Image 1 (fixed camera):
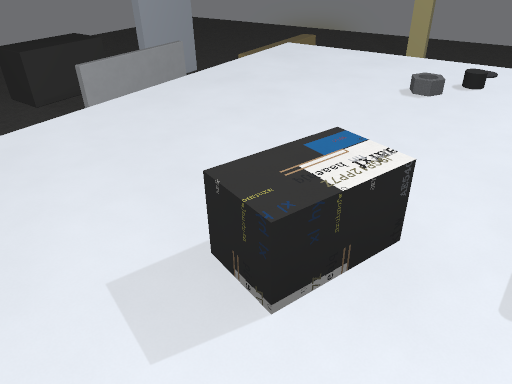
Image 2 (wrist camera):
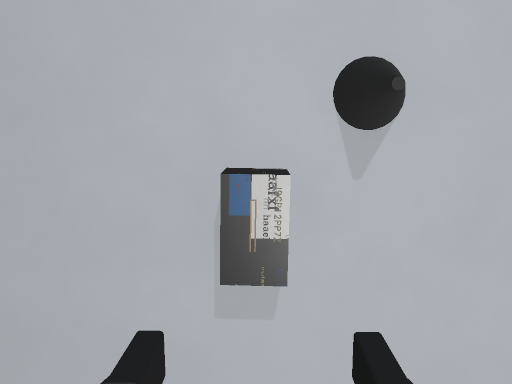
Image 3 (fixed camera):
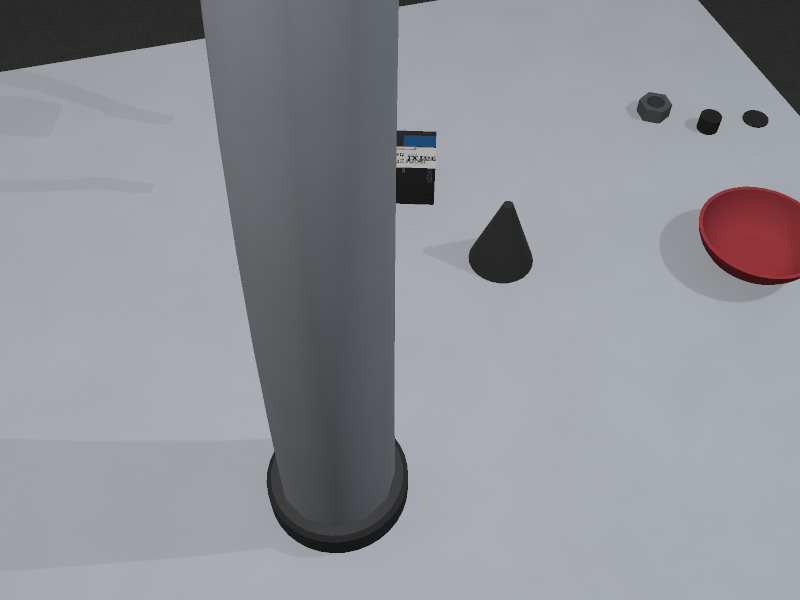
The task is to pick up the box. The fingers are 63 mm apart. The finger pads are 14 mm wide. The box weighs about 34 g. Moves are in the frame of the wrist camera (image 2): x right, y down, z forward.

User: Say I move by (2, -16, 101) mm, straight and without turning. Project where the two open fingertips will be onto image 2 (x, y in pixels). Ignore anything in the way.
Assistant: (207, 257) and (313, 258)

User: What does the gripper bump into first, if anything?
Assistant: Nothing

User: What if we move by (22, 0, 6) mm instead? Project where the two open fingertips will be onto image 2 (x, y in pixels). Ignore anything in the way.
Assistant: (232, 347) and (412, 348)

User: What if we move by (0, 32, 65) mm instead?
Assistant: (194, 364) and (320, 365)
